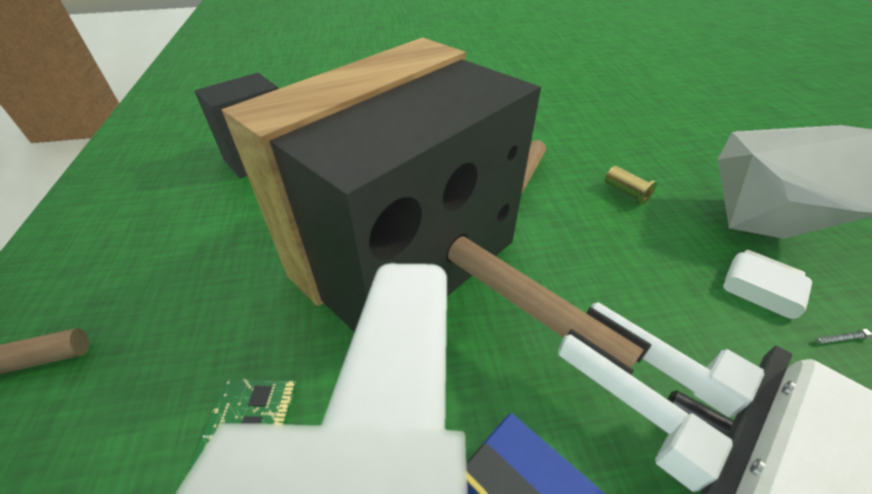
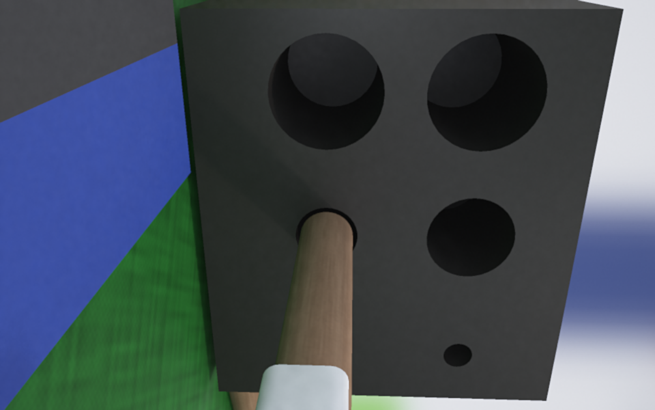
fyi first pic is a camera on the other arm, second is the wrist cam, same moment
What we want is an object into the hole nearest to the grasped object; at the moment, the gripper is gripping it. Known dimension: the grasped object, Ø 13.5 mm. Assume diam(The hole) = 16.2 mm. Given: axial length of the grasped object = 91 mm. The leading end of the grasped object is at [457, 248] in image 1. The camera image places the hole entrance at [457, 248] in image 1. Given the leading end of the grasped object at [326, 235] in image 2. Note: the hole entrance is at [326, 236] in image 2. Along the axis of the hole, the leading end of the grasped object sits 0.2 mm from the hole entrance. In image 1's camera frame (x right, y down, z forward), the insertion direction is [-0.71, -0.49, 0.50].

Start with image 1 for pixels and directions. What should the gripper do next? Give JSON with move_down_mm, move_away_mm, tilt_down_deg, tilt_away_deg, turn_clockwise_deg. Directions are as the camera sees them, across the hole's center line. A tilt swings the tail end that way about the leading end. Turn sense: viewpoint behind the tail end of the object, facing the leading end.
{"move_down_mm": -0.1, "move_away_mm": 0.1, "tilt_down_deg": 0, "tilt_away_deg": 0, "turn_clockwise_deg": 0}
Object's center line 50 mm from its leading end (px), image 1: [543, 304]
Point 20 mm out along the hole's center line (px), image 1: [489, 269]
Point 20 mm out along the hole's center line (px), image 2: [322, 275]
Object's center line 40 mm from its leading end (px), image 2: [317, 328]
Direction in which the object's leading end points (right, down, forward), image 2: [0.04, -0.40, 0.91]
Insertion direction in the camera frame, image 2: [0.04, -0.40, 0.91]
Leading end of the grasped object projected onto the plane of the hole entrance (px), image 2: [326, 235]
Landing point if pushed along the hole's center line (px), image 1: [457, 248]
